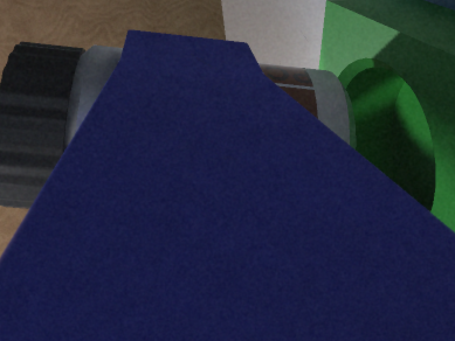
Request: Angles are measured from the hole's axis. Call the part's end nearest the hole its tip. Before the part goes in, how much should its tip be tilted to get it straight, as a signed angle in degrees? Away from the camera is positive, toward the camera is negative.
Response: +7°
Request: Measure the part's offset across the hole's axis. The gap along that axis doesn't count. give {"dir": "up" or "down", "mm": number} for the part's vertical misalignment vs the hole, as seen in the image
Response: {"dir": "up", "mm": 0.9}
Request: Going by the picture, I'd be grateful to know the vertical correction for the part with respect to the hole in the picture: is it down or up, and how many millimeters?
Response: Down, 0.9 mm
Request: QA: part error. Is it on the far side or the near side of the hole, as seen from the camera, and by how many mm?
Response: Far side, 1.2 mm
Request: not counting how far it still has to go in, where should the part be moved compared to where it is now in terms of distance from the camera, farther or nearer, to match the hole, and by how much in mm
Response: nearer, 1.2 mm
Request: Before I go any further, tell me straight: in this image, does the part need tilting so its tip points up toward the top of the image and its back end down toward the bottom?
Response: Yes
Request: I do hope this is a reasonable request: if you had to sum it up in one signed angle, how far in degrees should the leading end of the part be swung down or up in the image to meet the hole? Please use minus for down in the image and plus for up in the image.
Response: +12°
